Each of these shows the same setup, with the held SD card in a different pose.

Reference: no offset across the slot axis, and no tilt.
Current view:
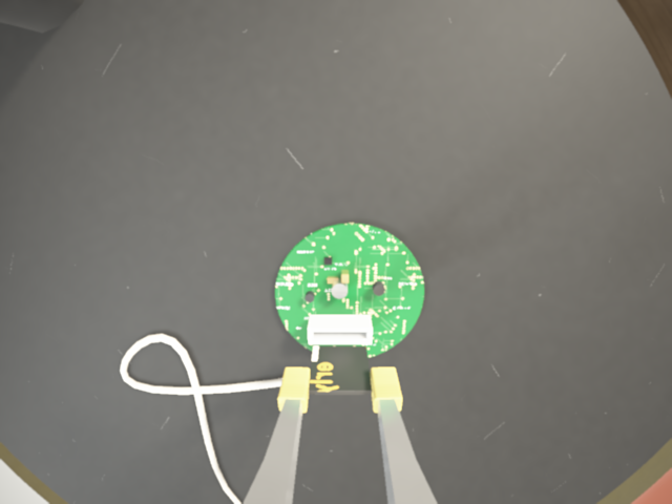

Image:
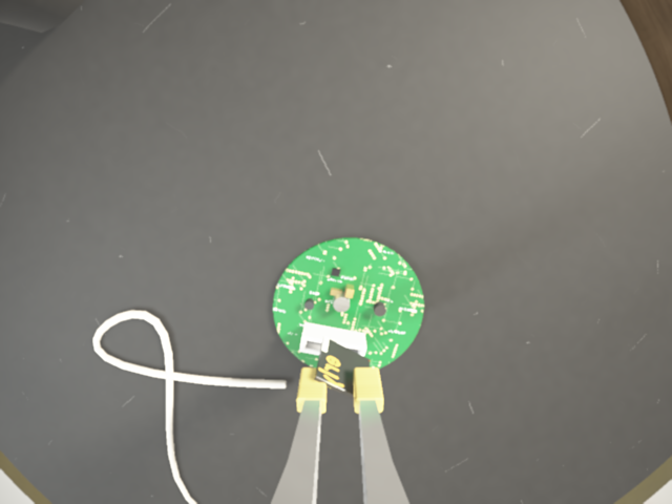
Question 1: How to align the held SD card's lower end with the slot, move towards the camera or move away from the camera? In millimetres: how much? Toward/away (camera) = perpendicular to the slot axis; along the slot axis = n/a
3.3 mm away
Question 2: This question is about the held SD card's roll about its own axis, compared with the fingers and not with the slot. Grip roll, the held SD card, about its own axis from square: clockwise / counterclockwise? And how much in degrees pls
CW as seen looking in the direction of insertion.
30 degrees clockwise

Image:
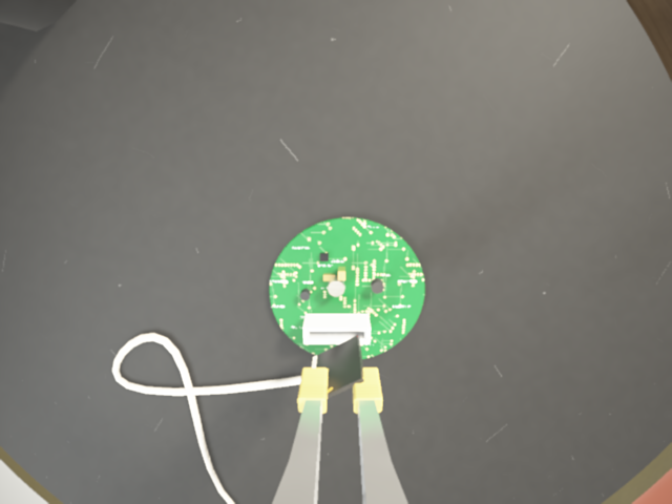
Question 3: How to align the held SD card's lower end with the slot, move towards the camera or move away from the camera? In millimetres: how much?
3.9 mm towards
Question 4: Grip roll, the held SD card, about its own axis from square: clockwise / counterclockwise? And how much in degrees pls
32 degrees counterclockwise

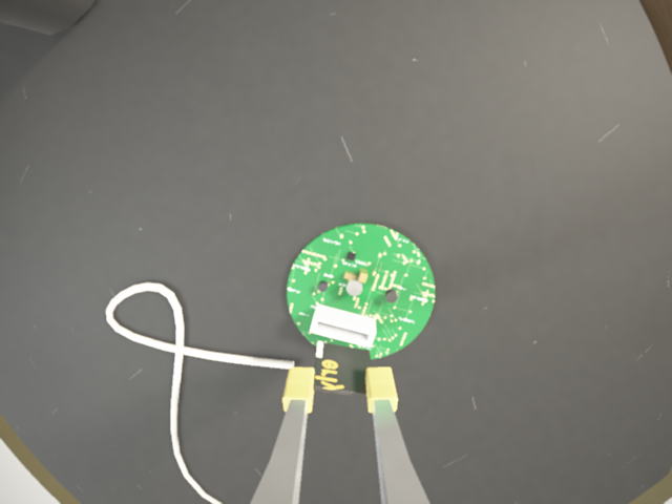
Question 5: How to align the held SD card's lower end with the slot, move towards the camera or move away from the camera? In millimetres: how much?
1.7 mm towards
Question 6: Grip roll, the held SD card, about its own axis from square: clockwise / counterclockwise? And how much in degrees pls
12 degrees clockwise

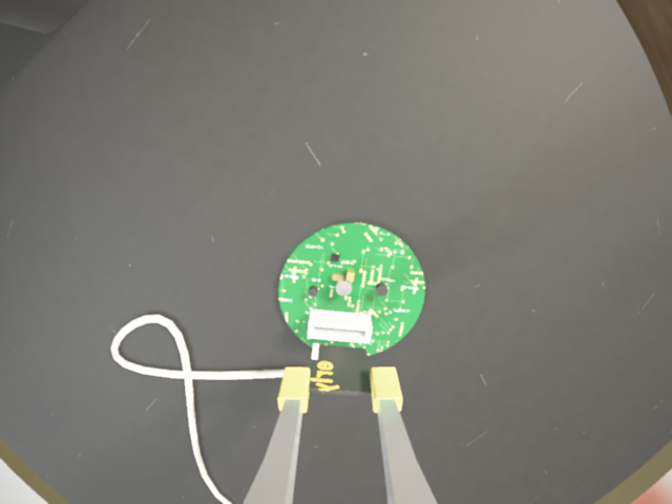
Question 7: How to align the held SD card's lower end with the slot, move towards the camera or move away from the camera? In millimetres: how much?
0.2 mm towards
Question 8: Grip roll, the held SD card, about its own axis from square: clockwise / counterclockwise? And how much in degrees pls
6 degrees clockwise

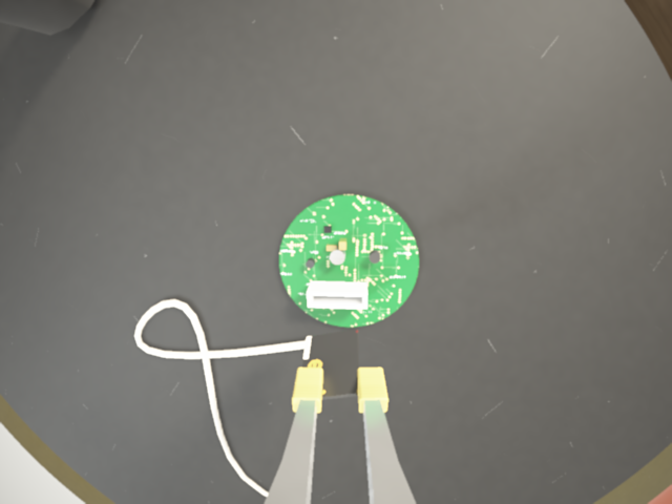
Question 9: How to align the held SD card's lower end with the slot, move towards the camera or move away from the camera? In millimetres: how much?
2.7 mm towards
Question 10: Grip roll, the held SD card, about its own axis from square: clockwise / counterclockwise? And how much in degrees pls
19 degrees counterclockwise

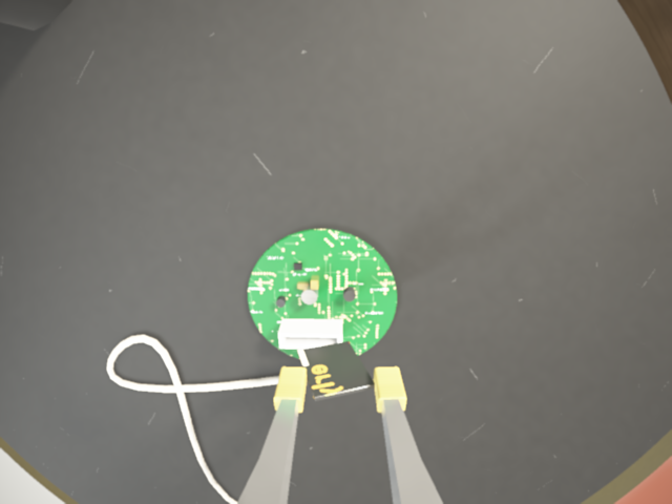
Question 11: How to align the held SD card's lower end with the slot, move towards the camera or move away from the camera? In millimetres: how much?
5.0 mm away
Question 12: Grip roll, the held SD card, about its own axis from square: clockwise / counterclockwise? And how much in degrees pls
0 degrees

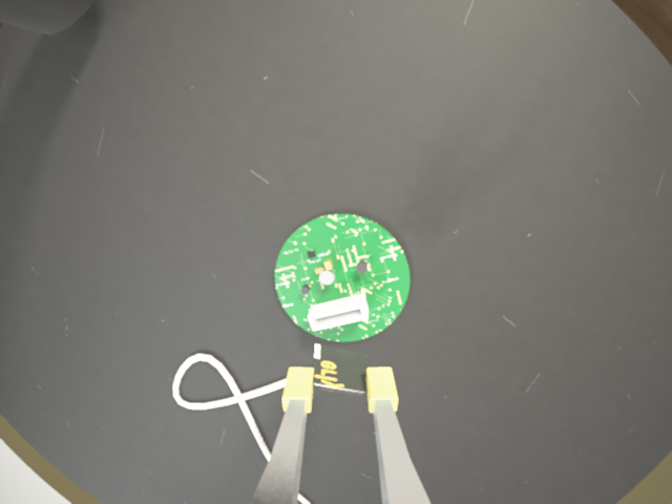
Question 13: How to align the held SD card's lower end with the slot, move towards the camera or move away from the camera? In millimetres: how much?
2.0 mm towards
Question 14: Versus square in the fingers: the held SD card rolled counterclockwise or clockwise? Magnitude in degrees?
14 degrees clockwise
